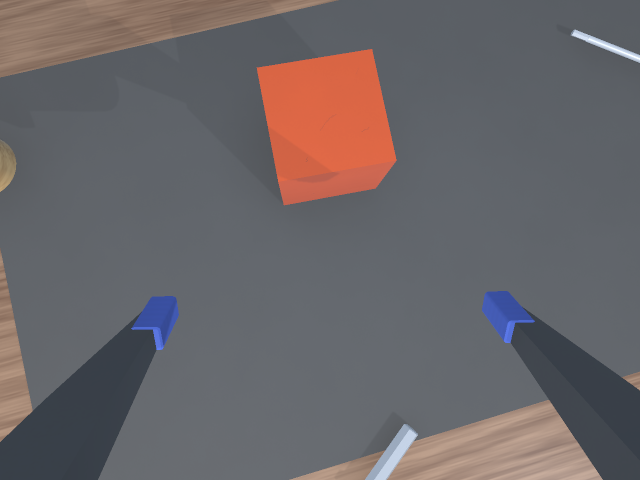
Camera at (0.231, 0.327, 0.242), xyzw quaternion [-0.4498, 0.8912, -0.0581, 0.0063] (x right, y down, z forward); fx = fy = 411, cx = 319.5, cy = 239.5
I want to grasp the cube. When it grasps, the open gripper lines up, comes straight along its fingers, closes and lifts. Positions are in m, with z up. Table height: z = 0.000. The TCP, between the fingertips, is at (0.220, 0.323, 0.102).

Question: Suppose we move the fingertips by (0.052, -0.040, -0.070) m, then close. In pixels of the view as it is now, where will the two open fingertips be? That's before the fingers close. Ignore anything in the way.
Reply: (226, 171) and (422, 170)

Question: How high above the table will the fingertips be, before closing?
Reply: 0.032 m

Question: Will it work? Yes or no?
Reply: Yes
